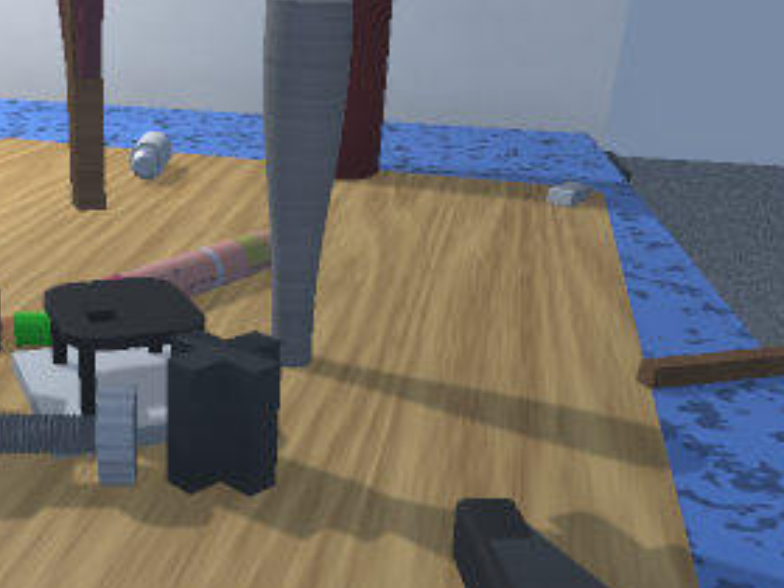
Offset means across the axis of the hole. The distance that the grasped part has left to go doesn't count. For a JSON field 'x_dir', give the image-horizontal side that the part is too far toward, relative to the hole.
left
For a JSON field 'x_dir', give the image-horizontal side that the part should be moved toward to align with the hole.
right
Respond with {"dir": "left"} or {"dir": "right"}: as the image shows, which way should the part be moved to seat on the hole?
{"dir": "right"}
